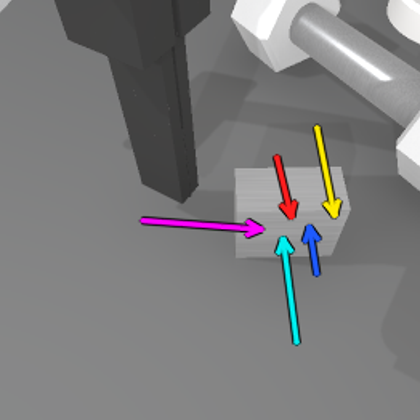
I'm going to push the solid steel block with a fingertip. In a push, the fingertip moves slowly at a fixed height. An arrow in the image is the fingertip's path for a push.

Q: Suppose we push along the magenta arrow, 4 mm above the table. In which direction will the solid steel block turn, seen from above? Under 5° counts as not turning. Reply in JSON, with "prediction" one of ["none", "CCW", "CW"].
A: {"prediction": "none"}
